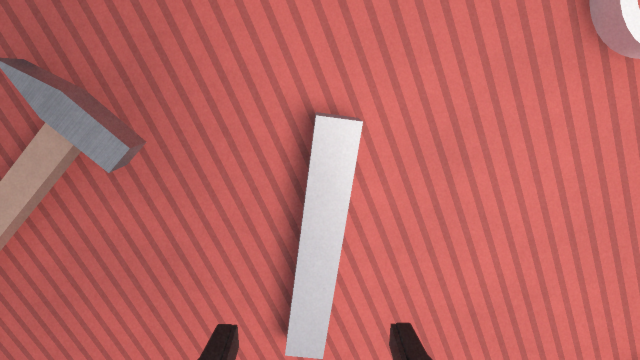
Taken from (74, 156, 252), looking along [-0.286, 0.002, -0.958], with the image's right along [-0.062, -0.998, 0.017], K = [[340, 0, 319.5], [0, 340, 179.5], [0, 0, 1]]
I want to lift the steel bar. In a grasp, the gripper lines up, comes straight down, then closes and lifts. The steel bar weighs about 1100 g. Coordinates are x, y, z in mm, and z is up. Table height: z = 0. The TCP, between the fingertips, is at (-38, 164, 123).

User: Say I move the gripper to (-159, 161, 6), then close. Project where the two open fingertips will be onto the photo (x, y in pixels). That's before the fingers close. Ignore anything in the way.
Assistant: (287, 352) and (365, 351)

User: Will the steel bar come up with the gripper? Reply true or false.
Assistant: false

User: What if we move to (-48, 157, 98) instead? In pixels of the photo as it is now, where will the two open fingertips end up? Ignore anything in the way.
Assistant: (262, 315) and (391, 314)
